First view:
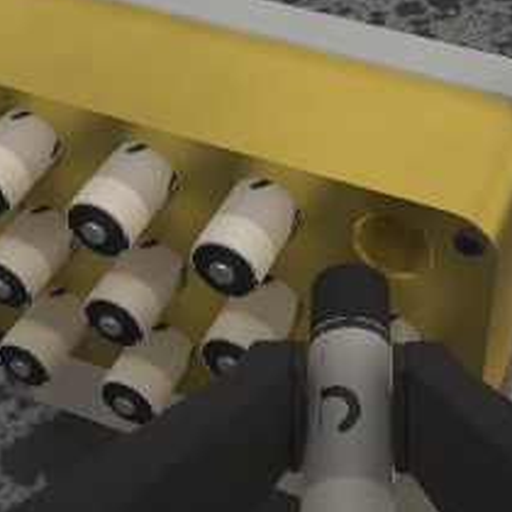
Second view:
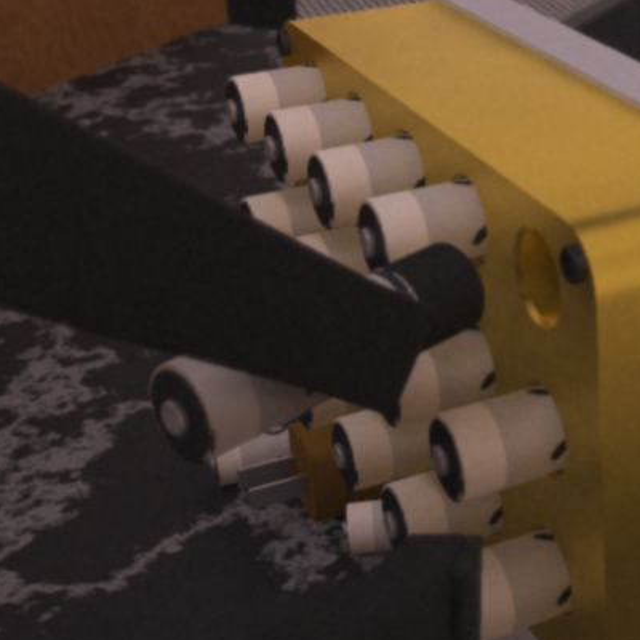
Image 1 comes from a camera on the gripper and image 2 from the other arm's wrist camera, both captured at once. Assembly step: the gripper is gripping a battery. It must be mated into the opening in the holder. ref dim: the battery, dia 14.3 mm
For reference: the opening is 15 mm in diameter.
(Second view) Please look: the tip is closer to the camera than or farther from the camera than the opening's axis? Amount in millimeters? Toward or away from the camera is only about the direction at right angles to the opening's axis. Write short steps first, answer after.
The second view: tip at (454, 284), opening at (536, 277)
The first view: tip at (350, 287), opening at (392, 247)
Let g be the gap along the axis, d the offset away from the second view's camera, and s the offset downward in the second view
s ≈ -1.8 mm
In the second view it looks 12.7 mm out along the axis: 0.92 g + 0.38 d = 12.7
In the first view it looks -3.6 mm across the axis (right is positive): -0.74 d + 0.67 s = -3.6
Solving: g = 12.5 mm, d = 3.2 mm
Final answer: farther, 3.2 mm
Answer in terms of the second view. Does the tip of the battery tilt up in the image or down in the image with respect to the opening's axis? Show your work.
Tip at (454, 284)
50 mm back along its center line: (179, 415)
If it were straight, that would be at (123, 363)
The difference has a component of 62.2 px down in the image
At about 7.37 px/mm, that's 62.2 / 7.37 = 8.4 mm
Its rear end leans asin(8.4 / 50) = 10° that way, so its tip points up in the image
Final answer: up
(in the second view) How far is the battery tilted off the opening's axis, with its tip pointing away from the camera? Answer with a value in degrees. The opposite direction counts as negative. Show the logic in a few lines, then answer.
If it were straight, the battery would be seen about 71° from end-on
It's seen about 52° from end-on
Its rear end leans 71 - 52 = 19° closer to the camera, so its tip points farther from the camera
Final answer: 19
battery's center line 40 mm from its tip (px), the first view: (347, 487)
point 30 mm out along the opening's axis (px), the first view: (332, 368)
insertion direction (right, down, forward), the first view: [0.36, -0.55, 0.75]
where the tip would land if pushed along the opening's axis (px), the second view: (526, 267)
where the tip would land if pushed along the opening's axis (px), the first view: (374, 241)
